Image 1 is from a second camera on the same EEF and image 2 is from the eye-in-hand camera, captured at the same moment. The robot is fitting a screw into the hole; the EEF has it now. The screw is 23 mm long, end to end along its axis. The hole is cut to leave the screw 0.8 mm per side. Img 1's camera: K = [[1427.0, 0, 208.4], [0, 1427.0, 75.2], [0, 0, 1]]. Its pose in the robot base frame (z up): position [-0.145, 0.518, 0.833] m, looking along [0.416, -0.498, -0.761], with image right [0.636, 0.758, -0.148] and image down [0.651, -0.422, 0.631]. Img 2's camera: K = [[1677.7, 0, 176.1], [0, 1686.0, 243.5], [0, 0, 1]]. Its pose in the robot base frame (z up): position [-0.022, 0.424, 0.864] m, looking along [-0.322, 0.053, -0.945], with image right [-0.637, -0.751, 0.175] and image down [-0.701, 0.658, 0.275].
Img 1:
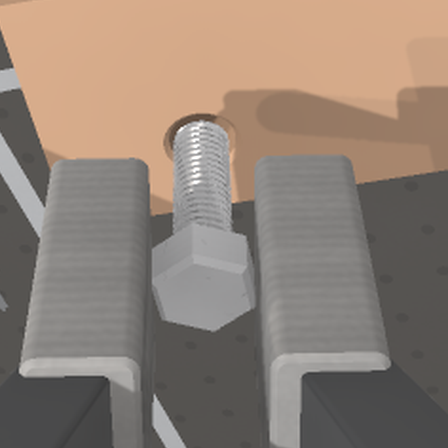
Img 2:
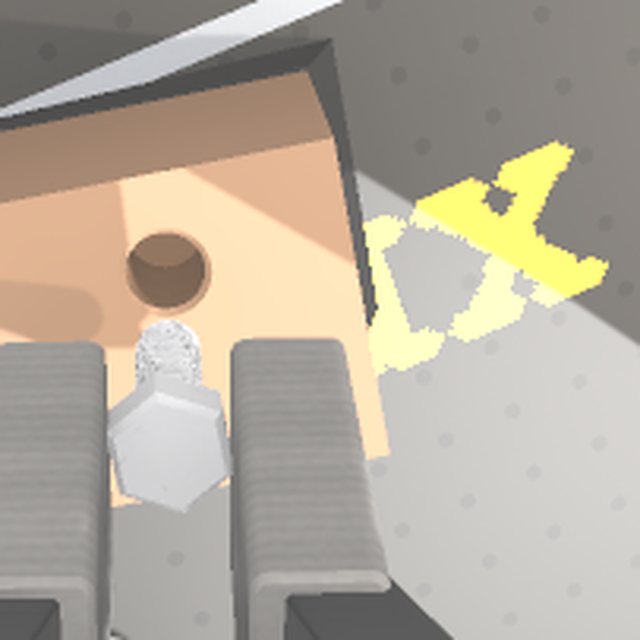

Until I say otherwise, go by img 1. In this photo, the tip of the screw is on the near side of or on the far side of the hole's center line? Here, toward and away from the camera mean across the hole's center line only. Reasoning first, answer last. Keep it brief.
Img 1: tip at (201, 140), hole at (202, 143)
Img 2: tip at (168, 348), hole at (165, 273)
Let g be the gap along the axis, d the offset away from img 1's camera, and s the offset to the right in img 1
s ≈ -0.2 mm
In img 1 it looks -0.3 mm out along the axis: 0.65 g + 0.76 d = -0.3
In img 2 it looks 6.9 mm out along the axis: 0.33 g - 0.94 d = 6.9
Solving: g = 5.8 mm, d = -5.3 mm
Final answer: near side
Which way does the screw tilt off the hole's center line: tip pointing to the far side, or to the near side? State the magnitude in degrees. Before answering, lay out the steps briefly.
If it were straight, the screw would be seen about 40° from end-on
It's seen about 40° from end-on
Its rear end leans 40 - 40 = 0°
Final answer: 0°
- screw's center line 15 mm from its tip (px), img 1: (202, 239)
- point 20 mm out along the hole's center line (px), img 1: (205, 271)
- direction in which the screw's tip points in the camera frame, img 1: [-0.02, -0.61, 0.79]
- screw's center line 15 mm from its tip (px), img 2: (169, 415)
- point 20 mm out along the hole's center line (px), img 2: (166, 352)
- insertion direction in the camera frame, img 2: [-0.01, -0.31, 0.95]
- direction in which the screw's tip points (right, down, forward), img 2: [-0.01, -0.31, 0.95]
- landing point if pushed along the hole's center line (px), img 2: (167, 326)
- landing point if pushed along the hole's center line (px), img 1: (200, 106)
